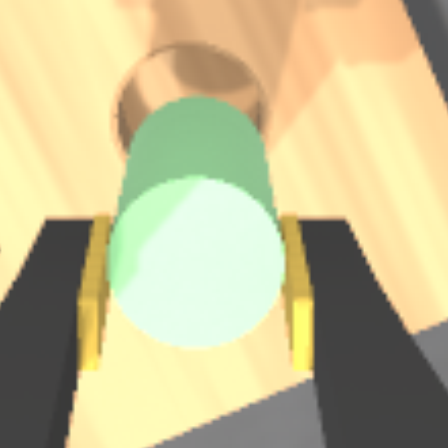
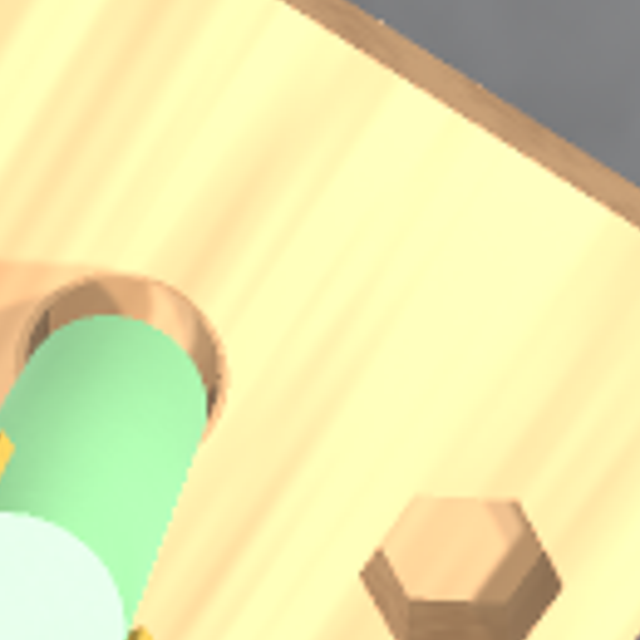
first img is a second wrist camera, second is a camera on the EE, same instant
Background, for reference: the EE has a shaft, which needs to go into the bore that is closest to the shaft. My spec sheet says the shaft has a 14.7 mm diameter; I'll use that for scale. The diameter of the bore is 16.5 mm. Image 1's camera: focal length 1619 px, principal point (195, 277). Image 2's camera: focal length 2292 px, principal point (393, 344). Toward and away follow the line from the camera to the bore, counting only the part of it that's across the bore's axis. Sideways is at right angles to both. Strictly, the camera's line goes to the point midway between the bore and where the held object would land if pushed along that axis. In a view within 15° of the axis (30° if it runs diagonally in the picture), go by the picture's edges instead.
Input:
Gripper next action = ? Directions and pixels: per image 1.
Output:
Move the shaft 0.8 mm left and 2.0 mm toward the top of the picture. Then guide it straight in.
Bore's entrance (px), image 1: (190, 121)
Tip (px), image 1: (197, 165)
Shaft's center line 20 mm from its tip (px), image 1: (196, 212)
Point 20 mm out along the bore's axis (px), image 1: (189, 166)
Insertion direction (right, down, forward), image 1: [0.00, -0.32, 0.95]
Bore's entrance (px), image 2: (120, 375)
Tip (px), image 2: (113, 404)
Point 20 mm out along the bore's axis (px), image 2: (82, 463)
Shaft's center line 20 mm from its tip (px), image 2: (63, 507)
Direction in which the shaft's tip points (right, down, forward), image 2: [0.06, -0.34, 0.94]
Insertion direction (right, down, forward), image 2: [0.03, -0.32, 0.95]
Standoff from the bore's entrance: 11.9 mm
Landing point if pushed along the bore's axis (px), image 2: (134, 355)
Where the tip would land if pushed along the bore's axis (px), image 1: (197, 138)
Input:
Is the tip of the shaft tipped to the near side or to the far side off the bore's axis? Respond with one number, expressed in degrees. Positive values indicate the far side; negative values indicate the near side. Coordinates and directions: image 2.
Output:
-2
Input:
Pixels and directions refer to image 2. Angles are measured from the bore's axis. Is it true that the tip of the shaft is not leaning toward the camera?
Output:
No
